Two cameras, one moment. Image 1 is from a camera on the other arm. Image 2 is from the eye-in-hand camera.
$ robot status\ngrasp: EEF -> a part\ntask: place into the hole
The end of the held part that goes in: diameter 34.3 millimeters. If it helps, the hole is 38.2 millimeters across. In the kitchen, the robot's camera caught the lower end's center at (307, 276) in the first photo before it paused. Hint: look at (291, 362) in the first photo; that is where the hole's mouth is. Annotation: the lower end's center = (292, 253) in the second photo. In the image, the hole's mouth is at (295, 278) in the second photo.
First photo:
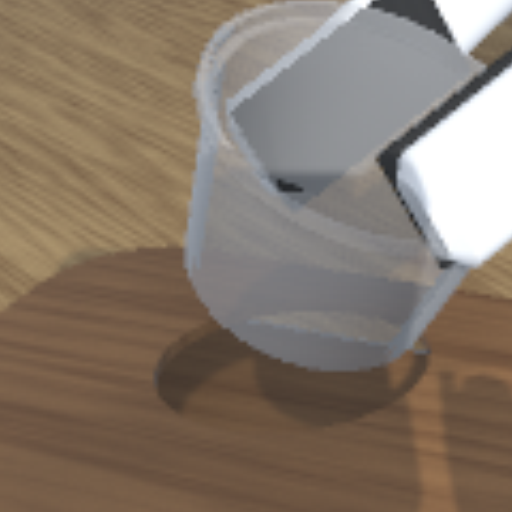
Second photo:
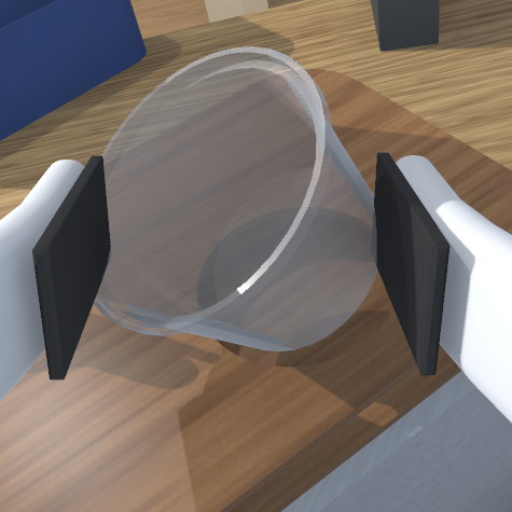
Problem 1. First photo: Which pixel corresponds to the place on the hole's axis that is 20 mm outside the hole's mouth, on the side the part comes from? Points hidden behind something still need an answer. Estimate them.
(276, 229)

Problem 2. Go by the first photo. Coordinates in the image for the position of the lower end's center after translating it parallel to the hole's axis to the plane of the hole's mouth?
(315, 352)

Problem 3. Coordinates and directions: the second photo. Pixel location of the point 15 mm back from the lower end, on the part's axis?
(242, 217)

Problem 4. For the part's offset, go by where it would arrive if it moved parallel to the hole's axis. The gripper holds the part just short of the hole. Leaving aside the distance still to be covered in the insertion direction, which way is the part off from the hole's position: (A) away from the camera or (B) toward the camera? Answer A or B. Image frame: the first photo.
A

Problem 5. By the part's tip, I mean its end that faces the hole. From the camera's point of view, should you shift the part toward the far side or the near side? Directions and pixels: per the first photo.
The near side

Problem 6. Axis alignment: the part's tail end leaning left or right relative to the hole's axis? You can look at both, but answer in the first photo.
right

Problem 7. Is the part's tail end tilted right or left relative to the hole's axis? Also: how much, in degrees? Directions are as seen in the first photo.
21° right

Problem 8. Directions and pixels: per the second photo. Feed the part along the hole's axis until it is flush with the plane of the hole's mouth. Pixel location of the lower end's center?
(300, 295)

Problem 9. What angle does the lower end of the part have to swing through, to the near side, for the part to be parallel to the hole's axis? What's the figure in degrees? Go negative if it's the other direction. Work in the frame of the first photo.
19

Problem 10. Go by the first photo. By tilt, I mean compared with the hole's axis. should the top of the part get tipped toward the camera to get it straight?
no

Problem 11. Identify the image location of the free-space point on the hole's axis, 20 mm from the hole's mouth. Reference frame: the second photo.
(280, 203)

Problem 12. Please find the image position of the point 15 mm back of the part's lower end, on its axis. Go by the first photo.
(340, 195)

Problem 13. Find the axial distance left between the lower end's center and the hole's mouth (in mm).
12
